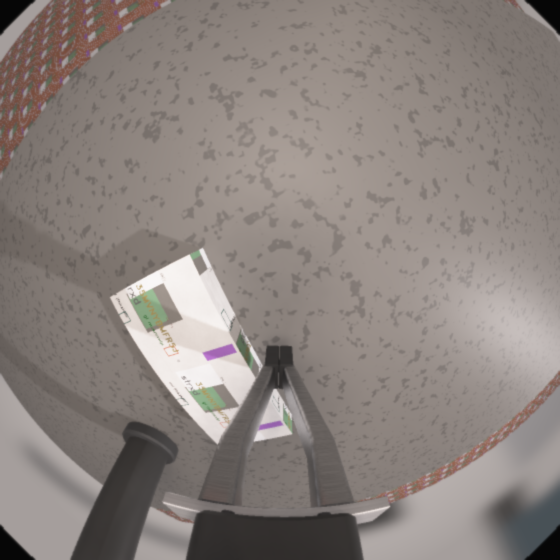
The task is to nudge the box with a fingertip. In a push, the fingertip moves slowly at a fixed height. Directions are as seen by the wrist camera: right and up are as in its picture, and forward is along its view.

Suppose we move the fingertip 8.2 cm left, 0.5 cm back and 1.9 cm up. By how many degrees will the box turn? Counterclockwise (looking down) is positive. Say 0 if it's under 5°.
29

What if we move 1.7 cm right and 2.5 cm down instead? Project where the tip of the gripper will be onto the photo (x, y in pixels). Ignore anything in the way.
(299, 385)

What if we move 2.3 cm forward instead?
(279, 349)

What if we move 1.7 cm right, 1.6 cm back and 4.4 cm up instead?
(303, 304)

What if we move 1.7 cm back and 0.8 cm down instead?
(279, 374)
